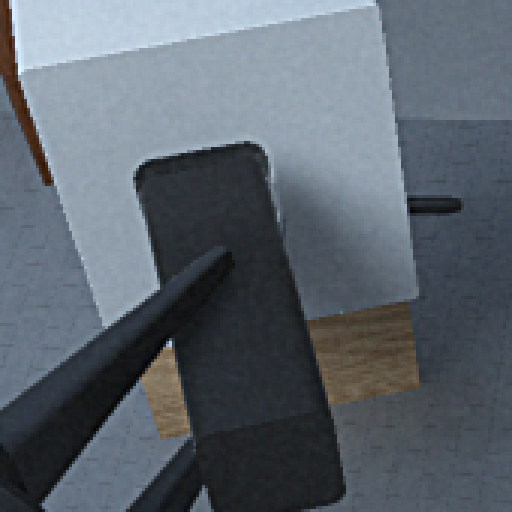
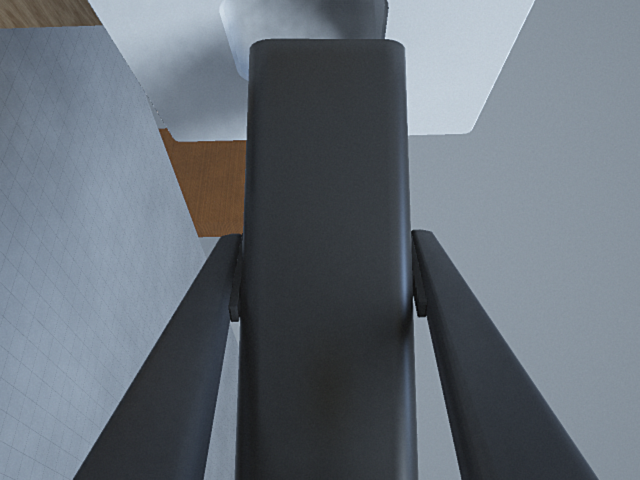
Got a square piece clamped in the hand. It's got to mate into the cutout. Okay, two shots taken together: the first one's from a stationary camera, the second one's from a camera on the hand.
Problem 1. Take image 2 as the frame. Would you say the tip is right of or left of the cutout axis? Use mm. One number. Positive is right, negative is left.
5.6

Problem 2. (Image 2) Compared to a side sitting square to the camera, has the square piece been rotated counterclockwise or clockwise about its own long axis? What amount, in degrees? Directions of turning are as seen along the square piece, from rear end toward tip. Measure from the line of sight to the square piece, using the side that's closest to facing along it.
0°

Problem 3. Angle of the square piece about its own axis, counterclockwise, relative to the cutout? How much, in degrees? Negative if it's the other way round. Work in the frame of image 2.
-1

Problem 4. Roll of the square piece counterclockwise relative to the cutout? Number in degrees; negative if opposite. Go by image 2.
-1

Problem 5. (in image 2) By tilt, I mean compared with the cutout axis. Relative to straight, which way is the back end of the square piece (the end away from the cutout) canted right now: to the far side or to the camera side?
Far side

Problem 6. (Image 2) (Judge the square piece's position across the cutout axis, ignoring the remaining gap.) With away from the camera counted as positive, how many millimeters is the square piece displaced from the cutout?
-0.8 mm

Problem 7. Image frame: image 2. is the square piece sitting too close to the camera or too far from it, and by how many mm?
too close to the camera, 0.8 mm

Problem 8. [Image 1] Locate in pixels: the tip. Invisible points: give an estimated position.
(210, 218)

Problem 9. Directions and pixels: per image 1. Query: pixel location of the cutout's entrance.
(211, 207)

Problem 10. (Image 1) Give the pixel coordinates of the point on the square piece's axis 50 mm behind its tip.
(237, 328)

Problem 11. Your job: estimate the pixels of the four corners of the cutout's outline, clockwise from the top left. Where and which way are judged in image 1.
(131, 165), (264, 140), (286, 247), (162, 271)

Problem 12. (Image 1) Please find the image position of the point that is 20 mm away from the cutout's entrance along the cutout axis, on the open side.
(219, 248)

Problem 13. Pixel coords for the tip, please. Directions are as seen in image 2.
(327, 79)

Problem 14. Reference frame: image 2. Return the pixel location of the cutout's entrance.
(306, 42)

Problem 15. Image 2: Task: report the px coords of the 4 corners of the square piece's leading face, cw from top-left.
(246, 38), (408, 38), (392, 111), (263, 111)

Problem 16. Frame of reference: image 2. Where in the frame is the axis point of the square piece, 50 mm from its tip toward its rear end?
(327, 255)

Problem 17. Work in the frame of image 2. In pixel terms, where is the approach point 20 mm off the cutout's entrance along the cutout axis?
(307, 105)

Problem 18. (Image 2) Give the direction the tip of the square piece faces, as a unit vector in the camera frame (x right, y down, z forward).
[0.00, -0.97, 0.22]

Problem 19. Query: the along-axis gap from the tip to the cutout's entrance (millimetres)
12.3 mm

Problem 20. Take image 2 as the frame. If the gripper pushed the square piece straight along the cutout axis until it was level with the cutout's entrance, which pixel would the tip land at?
(326, 40)

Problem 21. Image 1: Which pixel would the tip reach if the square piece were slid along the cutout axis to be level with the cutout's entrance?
(206, 193)
